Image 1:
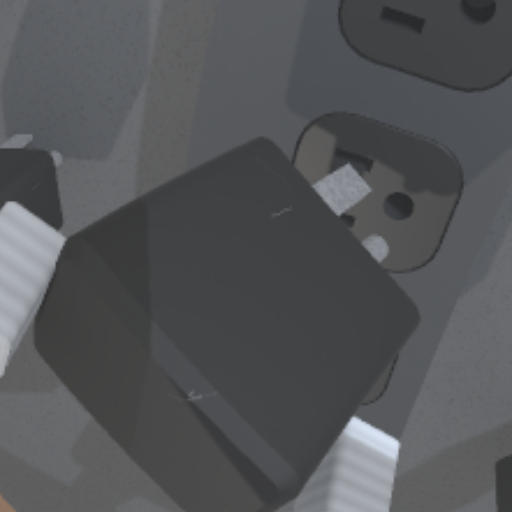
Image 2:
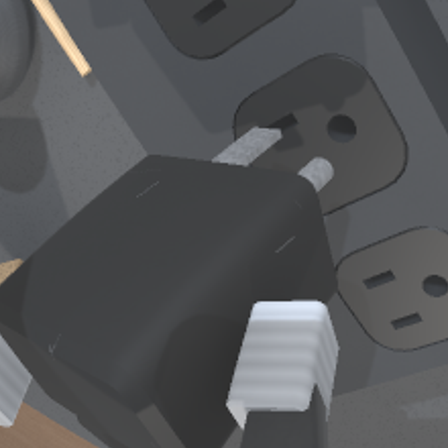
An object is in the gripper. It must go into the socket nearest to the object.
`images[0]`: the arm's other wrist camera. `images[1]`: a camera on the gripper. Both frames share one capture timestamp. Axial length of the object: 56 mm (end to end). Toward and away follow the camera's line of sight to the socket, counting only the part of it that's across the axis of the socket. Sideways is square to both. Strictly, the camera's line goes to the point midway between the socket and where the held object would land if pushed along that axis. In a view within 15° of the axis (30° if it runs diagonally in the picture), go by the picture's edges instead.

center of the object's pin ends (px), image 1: (355, 221)
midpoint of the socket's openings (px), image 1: (369, 197)
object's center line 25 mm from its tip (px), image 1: (279, 284)
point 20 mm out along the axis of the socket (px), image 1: (350, 252)
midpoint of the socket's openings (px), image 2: (317, 141)
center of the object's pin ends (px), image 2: (297, 163)
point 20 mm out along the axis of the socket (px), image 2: (280, 184)
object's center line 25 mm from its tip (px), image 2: (210, 245)
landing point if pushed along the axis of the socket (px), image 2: (314, 144)
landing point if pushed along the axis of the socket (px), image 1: (364, 196)
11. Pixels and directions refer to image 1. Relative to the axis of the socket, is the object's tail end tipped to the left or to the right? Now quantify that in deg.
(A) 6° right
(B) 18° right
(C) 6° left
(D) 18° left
D
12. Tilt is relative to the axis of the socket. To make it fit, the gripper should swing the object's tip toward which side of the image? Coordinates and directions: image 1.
Left
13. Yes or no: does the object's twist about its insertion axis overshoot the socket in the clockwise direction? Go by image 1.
Yes
